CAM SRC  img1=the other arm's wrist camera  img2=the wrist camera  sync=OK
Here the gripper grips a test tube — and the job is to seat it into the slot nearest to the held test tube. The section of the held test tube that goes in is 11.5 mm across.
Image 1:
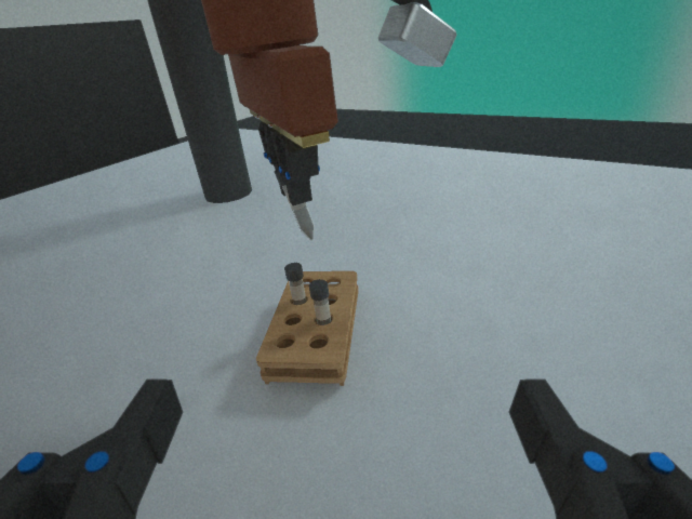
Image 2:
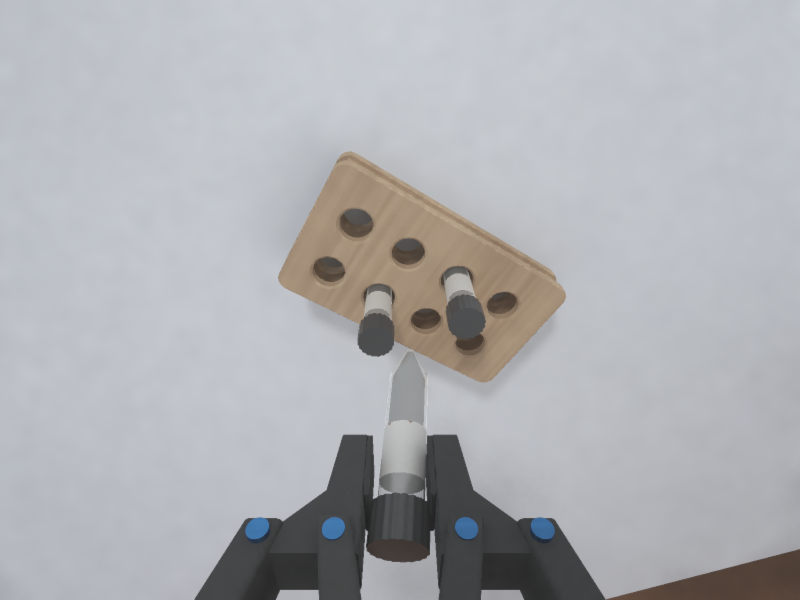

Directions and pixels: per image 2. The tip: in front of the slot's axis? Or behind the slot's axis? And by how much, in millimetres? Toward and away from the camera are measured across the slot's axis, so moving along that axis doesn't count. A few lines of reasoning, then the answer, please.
Image 2: tip at (410, 351), slot at (408, 255)
Image 1: tip at (312, 239), slot at (328, 299)
Let g be the gap along the axis, d the offset away from image 2's camera, and s the offset to the right in image 2
s ≈ -0.5 mm
In image 2 it looks 30.9 mm out along the axis: 0.43 g + 0.9 d = 30.9
In image 1 it looks 46.7 mm out along the axis: 0.8 g - 0.2 d - 0.56 s = 46.7
Solving: g = 59.5 mm, d = 5.9 mm
So: 5.9 mm behind
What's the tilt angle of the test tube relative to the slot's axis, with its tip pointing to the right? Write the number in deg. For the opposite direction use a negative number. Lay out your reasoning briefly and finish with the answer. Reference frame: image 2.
Tip at (410, 351)
50 mm back along its center line: (400, 510)
If it were straight, that would be at (415, 489)
The difference has a component of 16.0 px to the left
At about 4.32 px/mm, that's 16.0 / 4.32 = 3.7 mm
Its back end leans asin(3.7 / 50) = 4° that way, so its tip points to the right
So: +4
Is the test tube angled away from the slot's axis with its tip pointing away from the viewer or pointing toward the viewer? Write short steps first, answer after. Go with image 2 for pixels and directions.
Tip at (410, 351)
50 mm back along its center line: (400, 510)
If it were straight, that would be at (415, 489)
The difference has a component of 24.9 px away from the viewer
At about 2.69 px/mm, that's 24.9 / 2.69 = 9.3 mm
Its back end leans asin(9.3 / 50) = 11° that way, so its tip points toward the viewer
So: Toward
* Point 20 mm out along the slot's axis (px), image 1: (325, 279)
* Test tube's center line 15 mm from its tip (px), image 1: (305, 222)
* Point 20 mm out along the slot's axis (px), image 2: (409, 277)
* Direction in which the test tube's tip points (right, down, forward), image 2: [0.07, -0.67, 0.74]
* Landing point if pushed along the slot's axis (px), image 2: (407, 267)
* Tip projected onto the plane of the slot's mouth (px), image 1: (321, 301)
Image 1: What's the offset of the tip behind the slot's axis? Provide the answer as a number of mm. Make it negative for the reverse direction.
-1.5
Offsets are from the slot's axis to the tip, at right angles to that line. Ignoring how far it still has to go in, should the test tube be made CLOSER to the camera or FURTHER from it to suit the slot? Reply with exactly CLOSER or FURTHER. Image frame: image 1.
FURTHER
